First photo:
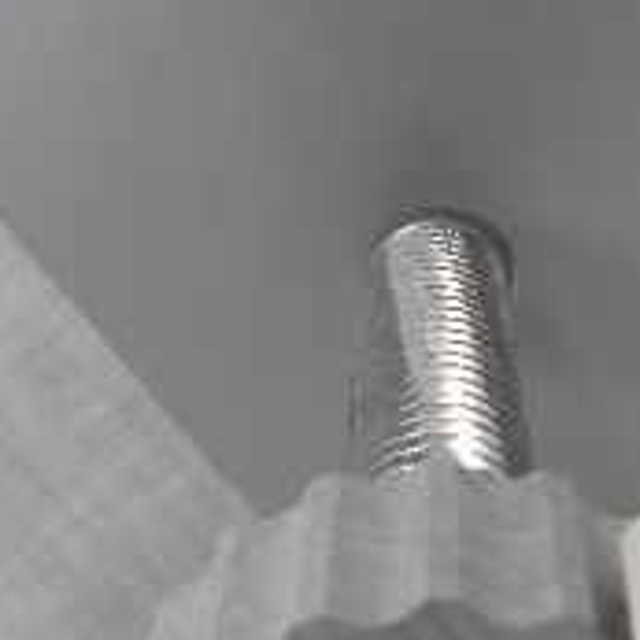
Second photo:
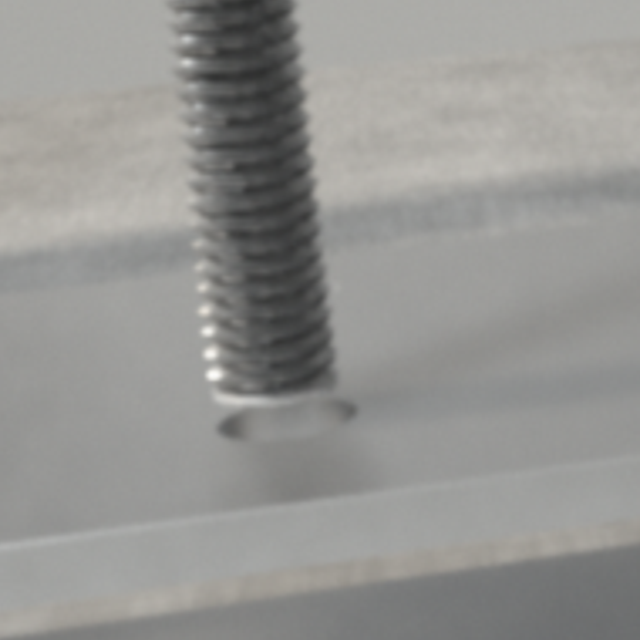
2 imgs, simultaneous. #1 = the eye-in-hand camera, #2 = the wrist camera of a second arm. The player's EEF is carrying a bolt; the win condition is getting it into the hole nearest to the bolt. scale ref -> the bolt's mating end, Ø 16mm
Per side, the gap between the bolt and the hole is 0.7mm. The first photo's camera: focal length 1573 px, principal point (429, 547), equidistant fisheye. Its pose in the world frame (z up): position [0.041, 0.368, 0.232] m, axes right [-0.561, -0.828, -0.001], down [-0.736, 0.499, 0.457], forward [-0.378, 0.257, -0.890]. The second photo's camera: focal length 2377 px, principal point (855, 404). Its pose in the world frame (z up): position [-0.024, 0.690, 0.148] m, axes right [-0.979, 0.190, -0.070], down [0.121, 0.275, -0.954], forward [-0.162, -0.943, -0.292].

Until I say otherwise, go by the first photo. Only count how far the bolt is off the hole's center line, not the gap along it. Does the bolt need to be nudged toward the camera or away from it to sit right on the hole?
Away from it
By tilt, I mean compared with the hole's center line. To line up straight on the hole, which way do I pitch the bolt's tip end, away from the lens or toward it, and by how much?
Away from the lens, 2°
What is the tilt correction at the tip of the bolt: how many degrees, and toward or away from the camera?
2° away from the camera
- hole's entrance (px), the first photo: (440, 282)
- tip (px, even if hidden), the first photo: (436, 286)
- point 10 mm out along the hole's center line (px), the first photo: (441, 310)
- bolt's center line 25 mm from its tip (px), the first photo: (437, 376)
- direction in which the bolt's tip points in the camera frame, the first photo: [0.00, -0.49, 0.87]
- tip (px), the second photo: (276, 390)
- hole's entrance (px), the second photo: (287, 419)
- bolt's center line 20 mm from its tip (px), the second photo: (258, 234)
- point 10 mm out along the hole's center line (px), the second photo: (276, 342)
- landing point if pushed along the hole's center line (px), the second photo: (280, 420)
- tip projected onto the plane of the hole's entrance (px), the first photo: (435, 276)
